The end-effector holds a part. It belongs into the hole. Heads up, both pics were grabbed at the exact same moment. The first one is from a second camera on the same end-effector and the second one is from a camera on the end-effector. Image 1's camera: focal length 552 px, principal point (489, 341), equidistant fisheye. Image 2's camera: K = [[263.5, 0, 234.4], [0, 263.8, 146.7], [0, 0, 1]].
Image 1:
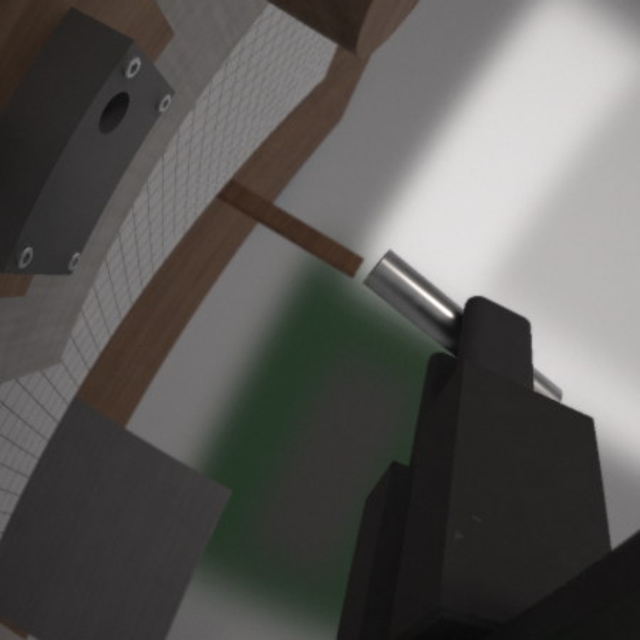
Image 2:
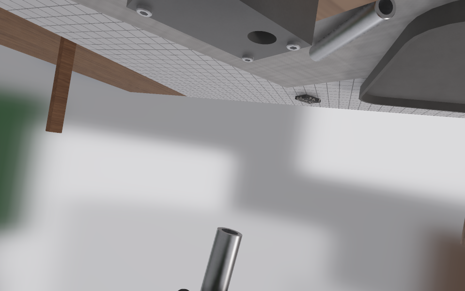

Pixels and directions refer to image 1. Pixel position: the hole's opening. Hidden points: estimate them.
(114, 113)

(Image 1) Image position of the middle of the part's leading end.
(376, 266)

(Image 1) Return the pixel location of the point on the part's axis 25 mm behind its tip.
(448, 324)

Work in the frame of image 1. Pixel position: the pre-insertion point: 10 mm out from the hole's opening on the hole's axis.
(140, 128)

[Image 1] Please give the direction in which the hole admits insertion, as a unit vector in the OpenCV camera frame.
[-0.82, -0.49, -0.28]

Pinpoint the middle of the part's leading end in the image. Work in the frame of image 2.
(229, 231)

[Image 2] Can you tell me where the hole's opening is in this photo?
(261, 38)

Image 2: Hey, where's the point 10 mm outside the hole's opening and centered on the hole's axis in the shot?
(258, 60)

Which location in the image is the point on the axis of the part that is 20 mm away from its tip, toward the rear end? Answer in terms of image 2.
(217, 277)

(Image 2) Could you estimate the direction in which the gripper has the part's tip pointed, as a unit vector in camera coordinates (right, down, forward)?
[0.27, -0.96, 0.09]

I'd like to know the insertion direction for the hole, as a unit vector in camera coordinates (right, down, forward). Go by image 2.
[0.15, -0.99, 0.02]

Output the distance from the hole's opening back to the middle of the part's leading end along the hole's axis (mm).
85.6 mm

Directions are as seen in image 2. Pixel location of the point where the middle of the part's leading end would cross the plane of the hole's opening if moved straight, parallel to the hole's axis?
(259, 40)

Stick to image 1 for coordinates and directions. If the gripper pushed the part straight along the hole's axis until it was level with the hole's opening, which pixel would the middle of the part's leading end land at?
(119, 112)

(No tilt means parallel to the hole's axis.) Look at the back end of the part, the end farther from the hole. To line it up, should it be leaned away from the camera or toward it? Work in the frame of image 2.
Away

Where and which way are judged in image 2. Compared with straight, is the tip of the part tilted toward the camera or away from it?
The tip is tilted 4° away from the camera.

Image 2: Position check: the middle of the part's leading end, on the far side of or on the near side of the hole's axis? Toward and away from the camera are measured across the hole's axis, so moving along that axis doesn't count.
Far side

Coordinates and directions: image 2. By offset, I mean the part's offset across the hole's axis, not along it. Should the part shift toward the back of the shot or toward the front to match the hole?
Toward the front

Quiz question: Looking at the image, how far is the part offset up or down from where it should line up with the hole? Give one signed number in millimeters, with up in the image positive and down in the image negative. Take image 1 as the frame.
+0.8 mm

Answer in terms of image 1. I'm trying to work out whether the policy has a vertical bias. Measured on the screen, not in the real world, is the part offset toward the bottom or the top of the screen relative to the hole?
Top
